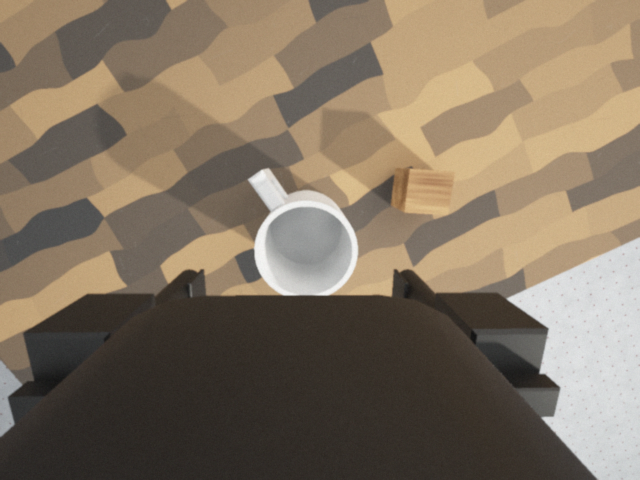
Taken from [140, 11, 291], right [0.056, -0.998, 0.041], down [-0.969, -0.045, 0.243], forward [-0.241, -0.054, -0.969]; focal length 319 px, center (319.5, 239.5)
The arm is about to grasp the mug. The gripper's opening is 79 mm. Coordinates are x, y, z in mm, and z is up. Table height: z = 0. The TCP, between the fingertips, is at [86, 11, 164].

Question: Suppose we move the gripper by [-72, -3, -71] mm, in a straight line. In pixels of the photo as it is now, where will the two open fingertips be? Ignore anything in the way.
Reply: [245, 346] and [358, 345]

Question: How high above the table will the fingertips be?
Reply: 93 mm

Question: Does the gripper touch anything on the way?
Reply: No.

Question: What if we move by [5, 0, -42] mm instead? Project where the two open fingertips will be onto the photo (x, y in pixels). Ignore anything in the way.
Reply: [229, 251] and [373, 252]

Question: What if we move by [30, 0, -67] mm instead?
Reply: [238, 199] and [368, 200]

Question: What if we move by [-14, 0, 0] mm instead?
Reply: [206, 321] and [387, 320]

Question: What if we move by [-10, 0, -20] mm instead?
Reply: [219, 294] and [379, 293]

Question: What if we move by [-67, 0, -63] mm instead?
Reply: [238, 346] and [356, 345]

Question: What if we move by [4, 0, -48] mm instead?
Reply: [231, 251] and [370, 251]

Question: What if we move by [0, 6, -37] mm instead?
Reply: [216, 262] and [363, 262]

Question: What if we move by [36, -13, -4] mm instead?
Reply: [239, 206] and [429, 208]
